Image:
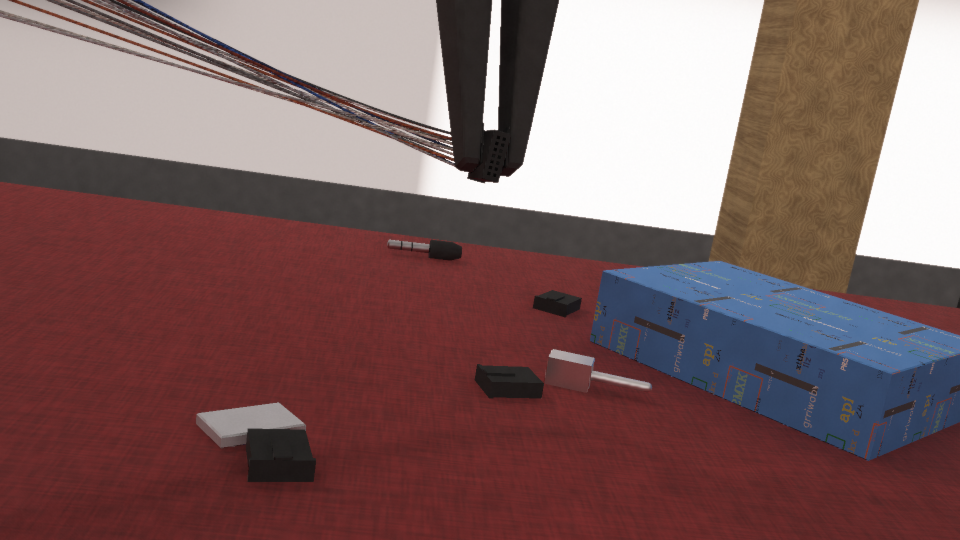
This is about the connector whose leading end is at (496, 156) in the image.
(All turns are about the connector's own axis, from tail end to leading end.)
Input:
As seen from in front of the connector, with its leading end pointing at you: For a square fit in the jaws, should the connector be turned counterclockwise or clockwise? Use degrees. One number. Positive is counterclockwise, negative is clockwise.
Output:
+8.4
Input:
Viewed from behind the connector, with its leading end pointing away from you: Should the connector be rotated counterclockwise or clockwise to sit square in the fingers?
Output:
Clockwise
